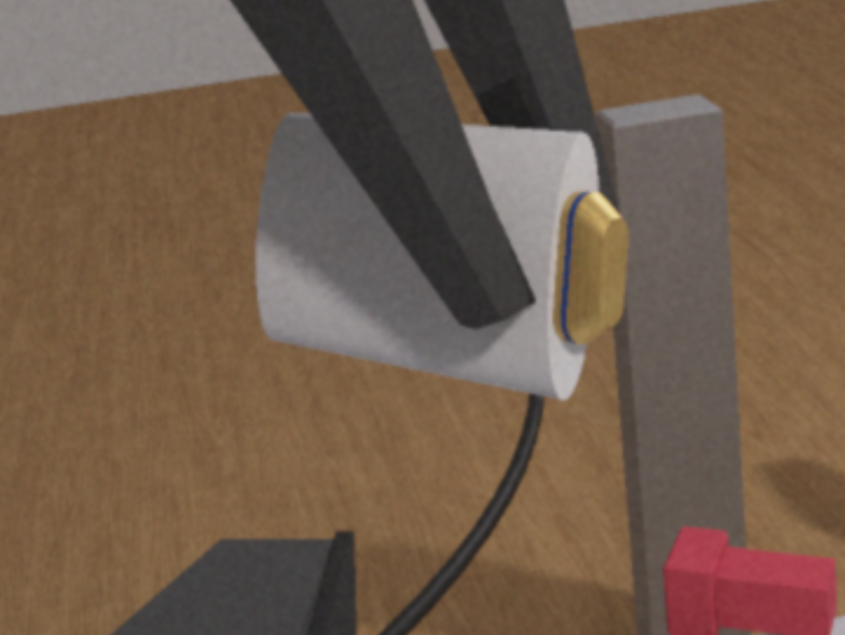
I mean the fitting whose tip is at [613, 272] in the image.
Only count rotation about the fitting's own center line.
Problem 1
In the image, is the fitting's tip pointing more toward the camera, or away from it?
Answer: Toward

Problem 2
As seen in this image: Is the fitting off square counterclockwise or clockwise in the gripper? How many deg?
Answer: 19 deg clockwise

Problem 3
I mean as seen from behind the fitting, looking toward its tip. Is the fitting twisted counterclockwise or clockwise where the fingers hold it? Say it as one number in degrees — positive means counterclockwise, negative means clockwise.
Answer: 19
